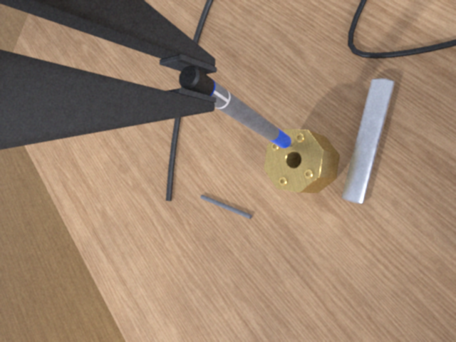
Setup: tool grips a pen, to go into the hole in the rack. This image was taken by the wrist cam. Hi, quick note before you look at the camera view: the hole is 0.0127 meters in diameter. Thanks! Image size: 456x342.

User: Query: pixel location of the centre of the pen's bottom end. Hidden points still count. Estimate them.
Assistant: (291, 146)
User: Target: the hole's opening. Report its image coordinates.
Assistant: (293, 159)
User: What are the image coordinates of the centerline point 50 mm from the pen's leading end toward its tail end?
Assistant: (268, 130)
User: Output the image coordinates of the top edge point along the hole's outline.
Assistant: (295, 151)
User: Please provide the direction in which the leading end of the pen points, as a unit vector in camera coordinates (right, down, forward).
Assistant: [0.45, 0.14, 0.88]
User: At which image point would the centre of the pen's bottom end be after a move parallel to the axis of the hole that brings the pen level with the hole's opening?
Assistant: (291, 146)
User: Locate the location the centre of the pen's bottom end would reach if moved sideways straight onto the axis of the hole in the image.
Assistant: (293, 159)
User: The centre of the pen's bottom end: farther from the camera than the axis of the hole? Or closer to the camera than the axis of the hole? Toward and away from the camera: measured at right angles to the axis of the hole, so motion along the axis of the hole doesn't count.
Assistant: Farther
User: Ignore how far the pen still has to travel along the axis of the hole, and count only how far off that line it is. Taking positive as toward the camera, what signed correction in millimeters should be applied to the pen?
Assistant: +4.1 mm
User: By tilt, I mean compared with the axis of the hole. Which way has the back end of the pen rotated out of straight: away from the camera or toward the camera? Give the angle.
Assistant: Toward the camera, 8°
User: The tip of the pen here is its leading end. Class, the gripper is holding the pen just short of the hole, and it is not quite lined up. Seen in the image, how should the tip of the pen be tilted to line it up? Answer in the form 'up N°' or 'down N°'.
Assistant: up 6°
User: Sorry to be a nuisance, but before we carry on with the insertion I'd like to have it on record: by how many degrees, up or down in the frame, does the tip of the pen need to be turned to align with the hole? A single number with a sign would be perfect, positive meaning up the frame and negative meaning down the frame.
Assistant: +6°
